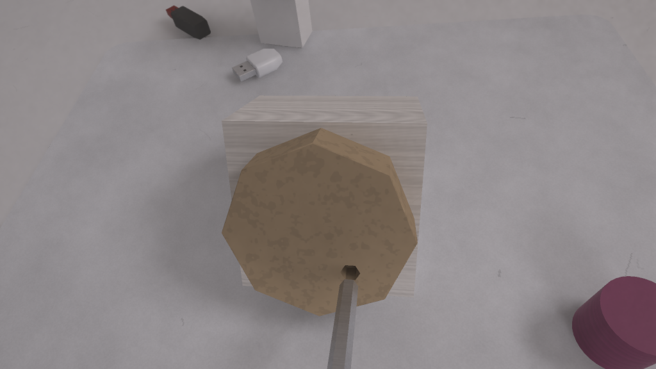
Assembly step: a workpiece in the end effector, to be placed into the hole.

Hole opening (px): (350, 272)
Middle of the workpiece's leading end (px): (349, 285)
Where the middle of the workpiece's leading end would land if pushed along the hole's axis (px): (350, 272)
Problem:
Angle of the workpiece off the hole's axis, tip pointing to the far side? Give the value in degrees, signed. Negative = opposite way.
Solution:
-4.7
